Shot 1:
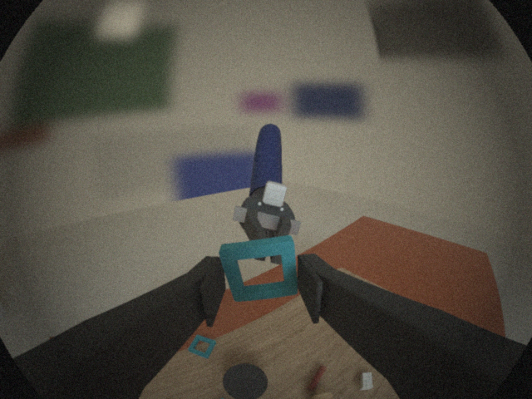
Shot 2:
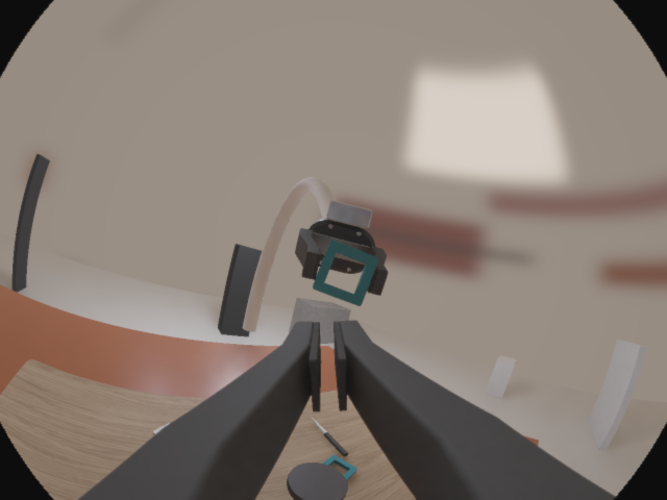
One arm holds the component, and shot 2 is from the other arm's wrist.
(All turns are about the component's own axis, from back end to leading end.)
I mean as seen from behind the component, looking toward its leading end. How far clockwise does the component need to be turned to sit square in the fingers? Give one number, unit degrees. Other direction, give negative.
7
